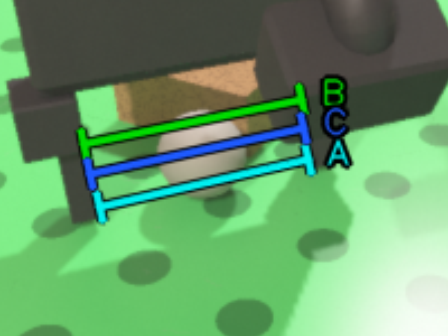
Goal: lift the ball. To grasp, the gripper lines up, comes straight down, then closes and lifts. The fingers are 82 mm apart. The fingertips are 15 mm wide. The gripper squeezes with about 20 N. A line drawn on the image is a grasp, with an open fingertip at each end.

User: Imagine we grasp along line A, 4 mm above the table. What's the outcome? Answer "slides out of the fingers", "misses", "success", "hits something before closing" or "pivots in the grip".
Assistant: success
